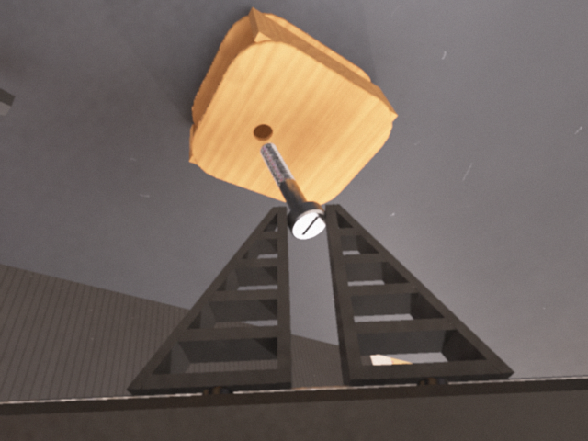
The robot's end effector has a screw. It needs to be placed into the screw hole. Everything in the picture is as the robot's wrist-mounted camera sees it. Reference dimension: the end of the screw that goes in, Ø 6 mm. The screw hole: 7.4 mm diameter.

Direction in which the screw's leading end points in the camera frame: [-0.36, -0.69, 0.63]
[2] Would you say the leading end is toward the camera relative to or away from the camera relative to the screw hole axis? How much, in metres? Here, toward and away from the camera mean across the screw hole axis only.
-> Toward, 0.001 m
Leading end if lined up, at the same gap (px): (266, 151)
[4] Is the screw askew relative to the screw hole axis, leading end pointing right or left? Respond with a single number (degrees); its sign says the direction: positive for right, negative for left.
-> -11.2
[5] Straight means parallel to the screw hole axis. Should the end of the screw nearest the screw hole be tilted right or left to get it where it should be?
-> right
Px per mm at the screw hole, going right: 2.7
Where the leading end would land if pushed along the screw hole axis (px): (264, 131)
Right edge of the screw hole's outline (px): (272, 130)
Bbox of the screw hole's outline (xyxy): [253, 124, 272, 141]
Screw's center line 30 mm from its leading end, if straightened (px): (279, 210)
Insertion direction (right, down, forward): [-0.17, -0.73, 0.67]
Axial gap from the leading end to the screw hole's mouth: 0.011 m
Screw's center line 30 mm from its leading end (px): (299, 206)
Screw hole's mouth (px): (263, 132)
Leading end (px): (267, 149)
